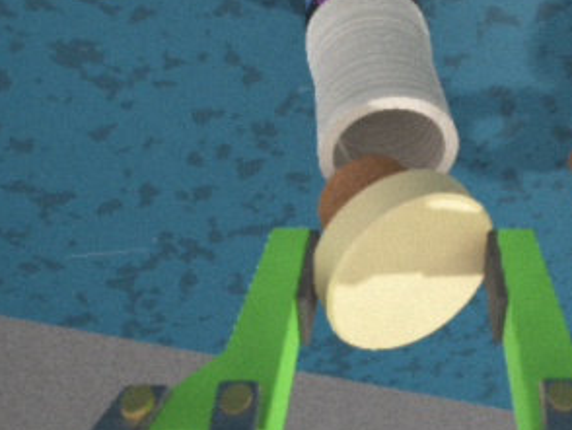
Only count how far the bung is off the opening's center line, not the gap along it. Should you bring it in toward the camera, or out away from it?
In toward the camera
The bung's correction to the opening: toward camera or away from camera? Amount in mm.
Toward camera, 7.0 mm.
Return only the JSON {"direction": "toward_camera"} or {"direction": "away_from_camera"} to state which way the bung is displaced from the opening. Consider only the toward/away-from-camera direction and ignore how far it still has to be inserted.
{"direction": "away_from_camera"}
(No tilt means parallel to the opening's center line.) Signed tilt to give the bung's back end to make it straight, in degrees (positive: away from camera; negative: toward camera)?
+6°
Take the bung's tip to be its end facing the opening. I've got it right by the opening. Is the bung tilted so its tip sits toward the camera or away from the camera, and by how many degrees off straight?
Tip away from the camera, 6°
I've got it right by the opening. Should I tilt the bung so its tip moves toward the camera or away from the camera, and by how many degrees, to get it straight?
Tip toward the camera, 6°
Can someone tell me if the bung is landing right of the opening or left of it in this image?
It's landing left of it.
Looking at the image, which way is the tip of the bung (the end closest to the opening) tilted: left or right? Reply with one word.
left
